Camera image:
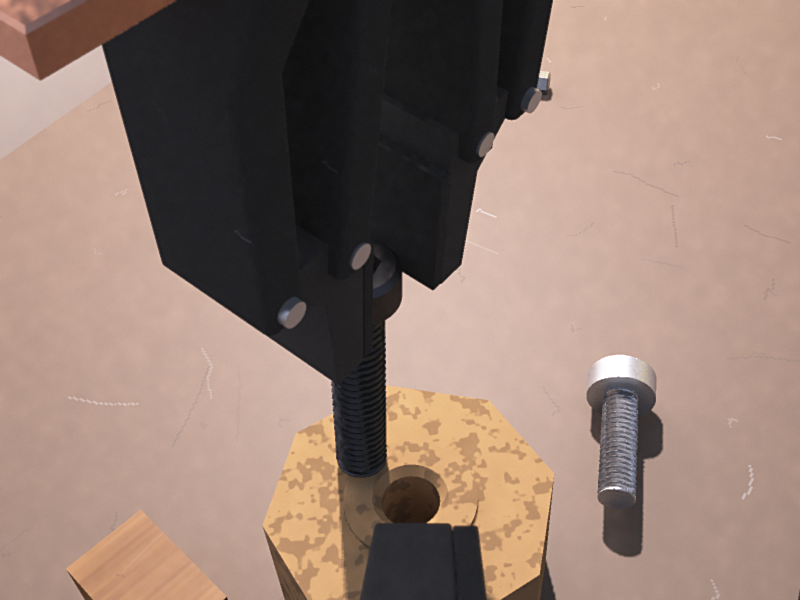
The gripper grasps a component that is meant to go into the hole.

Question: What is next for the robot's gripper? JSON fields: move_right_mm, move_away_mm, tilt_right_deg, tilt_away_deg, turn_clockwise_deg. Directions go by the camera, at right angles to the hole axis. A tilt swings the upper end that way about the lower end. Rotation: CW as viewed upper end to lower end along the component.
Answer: {"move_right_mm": 9.9, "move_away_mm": -11.4, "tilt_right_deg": -4, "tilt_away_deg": -4, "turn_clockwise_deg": 0}
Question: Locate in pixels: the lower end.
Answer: (361, 458)
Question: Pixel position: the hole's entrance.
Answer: (410, 496)
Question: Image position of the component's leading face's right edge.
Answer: (386, 456)
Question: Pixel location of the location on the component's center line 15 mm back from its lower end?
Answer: (359, 415)
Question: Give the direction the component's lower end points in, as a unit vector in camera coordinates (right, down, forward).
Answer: [0.00, 0.74, 0.67]
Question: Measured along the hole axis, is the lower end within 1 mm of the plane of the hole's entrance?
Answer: Yes
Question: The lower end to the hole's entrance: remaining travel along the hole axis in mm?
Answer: 1 mm
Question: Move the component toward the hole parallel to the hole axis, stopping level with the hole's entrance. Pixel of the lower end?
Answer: (361, 460)
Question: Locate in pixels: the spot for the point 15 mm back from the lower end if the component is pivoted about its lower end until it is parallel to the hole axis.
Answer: (355, 419)
